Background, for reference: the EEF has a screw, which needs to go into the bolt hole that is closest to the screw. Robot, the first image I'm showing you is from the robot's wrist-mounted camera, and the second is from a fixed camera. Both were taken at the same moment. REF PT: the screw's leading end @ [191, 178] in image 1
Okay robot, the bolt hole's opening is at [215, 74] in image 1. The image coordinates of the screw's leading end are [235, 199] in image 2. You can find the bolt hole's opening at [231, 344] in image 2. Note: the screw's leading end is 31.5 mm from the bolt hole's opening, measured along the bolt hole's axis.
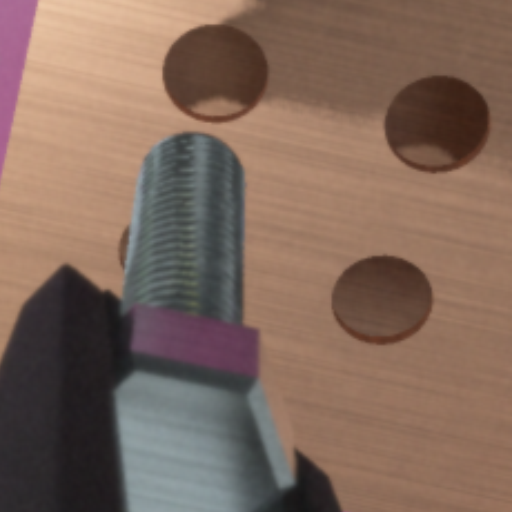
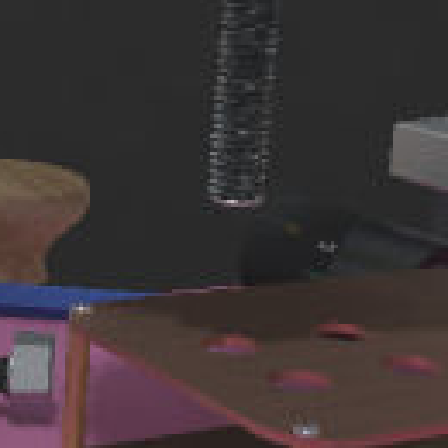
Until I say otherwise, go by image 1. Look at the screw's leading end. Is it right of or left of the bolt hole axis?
left
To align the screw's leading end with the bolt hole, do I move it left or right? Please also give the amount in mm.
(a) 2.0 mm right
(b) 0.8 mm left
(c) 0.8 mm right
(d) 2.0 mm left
a
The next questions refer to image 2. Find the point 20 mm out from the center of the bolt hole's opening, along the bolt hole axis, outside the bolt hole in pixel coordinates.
[238, 252]
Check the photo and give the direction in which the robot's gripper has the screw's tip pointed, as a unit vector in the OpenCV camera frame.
[-0.10, 0.97, 0.23]
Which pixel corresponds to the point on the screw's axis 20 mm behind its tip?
[243, 104]
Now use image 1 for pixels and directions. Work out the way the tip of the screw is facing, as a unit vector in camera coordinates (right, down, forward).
[0.05, -0.44, 0.90]
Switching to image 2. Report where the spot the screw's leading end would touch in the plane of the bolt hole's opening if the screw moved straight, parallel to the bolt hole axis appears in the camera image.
[224, 346]
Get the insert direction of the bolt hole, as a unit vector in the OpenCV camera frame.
[-0.10, 0.97, 0.23]
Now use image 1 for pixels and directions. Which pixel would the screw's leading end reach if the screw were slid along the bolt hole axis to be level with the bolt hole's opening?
[199, 72]
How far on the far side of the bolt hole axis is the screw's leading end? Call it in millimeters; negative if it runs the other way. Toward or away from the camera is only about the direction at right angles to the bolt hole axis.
-0.1
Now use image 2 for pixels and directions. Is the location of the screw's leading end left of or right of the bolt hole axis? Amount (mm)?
1.5 mm left
